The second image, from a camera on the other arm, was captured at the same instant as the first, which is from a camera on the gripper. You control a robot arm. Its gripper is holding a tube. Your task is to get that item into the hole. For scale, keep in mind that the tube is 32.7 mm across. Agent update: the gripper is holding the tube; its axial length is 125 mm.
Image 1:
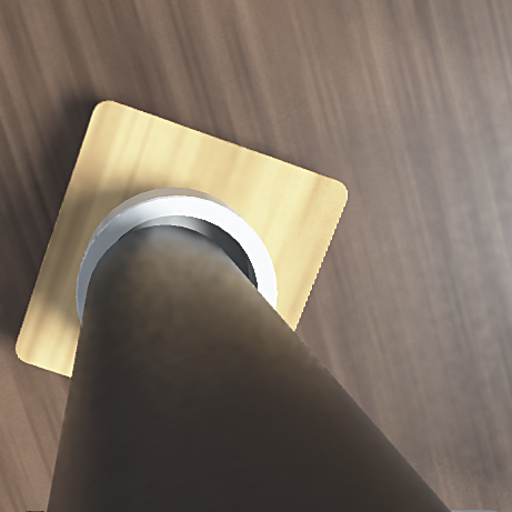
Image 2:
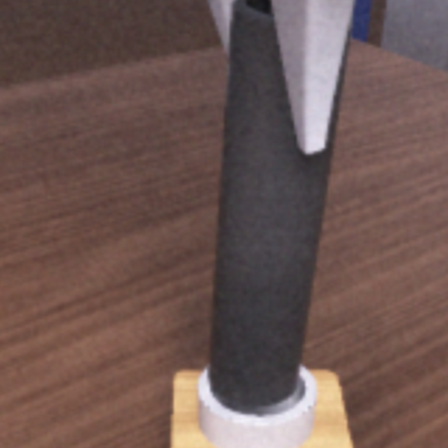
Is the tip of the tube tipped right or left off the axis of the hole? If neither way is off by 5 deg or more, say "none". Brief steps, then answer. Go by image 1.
Tip at (164, 302)
50 mm back along its center line: (185, 377)
If it were straight, that would be at (175, 390)
The difference has a component of 9.9 px right
At about 6.85 px/mm, that's 9.9 / 6.85 = 1.4 mm
Its back end leans asin(1.4 / 50) = 2° that way, so its tip points left
=> none
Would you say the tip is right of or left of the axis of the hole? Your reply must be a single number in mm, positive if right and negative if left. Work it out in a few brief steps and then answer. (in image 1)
Tip at (164, 302), hole at (176, 296)
Gap along the axis ≈ 2.2 mm
Pushed straight in, it lands at (164, 299)
Its miss has a component of 12.1 px left
Scale that way ≈ 4.73 px/mm
Offset = 12.1 / 4.73 = 2.6 mm
=> -2.6
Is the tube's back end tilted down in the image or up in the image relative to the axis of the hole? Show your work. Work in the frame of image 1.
Tip at (164, 302)
50 mm back along its center line: (185, 377)
If it were straight, that would be at (175, 390)
The difference has a component of 13.0 px up in the image
At about 6.5 px/mm, that's 13.0 / 6.5 = 2.0 mm
Its back end leans asin(2.0 / 50) = 2° that way, so its tip points down in the image
=> Up
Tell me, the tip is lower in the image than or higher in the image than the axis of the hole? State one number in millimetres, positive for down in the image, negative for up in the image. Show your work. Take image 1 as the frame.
Tip at (164, 302), hole at (176, 296)
Gap along the axis ≈ 2.2 mm
Pushed straight in, it lands at (164, 299)
Its miss has a component of 3.8 px down in the image
Scale that way ≈ 4.59 px/mm
Offset = 3.8 / 4.59 = 0.8 mm
=> 0.8
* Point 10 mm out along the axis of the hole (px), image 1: (178, 308)
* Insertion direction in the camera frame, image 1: [0.00, -0.19, 0.98]
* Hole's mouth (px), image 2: (257, 385)
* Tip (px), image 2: (253, 377)
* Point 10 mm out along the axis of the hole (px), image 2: (258, 363)
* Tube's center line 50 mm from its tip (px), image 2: (266, 254)
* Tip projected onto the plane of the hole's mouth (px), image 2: (252, 382)
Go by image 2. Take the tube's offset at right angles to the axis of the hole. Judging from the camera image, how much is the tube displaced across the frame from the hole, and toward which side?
1.8 mm toward the left
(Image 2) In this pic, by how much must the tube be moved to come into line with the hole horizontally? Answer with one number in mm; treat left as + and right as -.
-1.8 mm
